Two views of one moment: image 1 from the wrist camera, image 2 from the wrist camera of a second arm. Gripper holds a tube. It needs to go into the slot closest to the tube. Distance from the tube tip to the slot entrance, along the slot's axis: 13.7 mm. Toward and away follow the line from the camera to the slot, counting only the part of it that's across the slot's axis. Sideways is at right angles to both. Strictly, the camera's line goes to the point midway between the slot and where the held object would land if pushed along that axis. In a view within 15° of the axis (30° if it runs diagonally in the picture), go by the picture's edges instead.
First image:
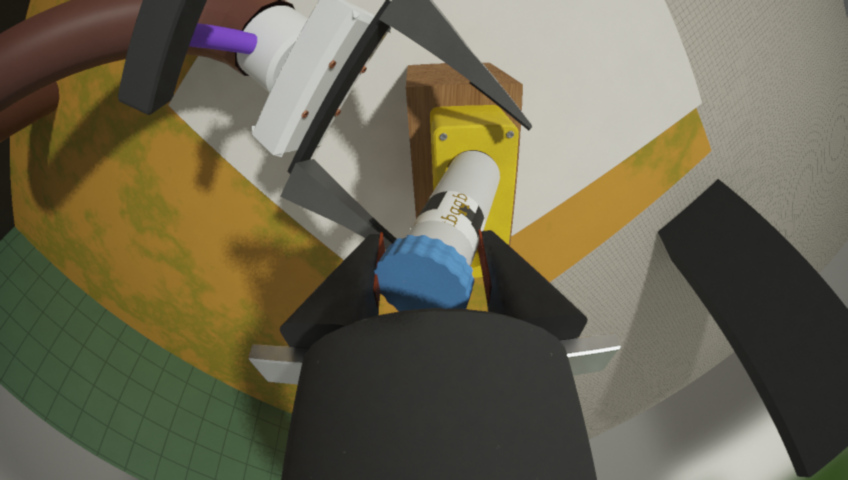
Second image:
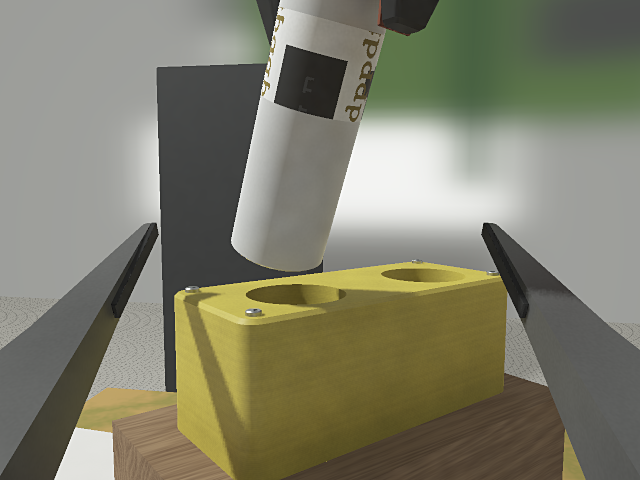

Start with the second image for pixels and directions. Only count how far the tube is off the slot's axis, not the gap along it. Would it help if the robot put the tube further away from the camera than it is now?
Yes

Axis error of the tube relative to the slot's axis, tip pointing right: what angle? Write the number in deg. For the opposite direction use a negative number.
-13.0

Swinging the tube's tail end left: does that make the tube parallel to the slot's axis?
Yes

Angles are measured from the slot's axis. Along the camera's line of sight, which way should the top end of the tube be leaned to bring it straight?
Away from the camera
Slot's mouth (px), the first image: [471, 174]
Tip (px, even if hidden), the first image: [474, 173]
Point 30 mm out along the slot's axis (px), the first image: [480, 200]
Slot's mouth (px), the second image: [296, 293]
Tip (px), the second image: [276, 251]
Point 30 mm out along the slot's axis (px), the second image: [296, 196]
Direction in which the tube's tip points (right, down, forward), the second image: [-0.24, 0.90, 0.37]
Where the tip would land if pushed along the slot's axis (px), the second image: [276, 296]
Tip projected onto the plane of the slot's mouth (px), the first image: [471, 163]
